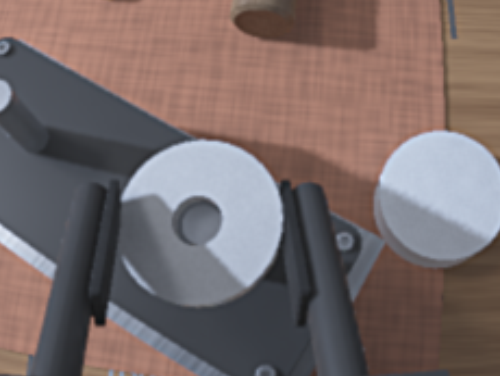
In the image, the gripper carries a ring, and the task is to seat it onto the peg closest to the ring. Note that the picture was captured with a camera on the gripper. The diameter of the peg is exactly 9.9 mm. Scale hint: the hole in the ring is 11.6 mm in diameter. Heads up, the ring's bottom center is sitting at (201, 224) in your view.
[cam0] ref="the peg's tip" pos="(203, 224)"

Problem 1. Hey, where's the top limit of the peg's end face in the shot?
(203, 204)
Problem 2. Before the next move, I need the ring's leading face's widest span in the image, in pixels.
165
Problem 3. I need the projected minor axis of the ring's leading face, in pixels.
155
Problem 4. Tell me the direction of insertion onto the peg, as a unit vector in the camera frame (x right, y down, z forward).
[0.12, 0.44, 0.89]
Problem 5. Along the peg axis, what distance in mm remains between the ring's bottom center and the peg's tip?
Can't tell exactly when looking along the axis: probably 0 to 15 mm. A side view would help.
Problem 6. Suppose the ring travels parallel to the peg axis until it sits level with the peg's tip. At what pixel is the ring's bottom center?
(203, 228)
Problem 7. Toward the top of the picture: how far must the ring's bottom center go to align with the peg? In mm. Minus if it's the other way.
0.7
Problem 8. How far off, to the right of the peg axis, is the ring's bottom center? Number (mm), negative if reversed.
0.0
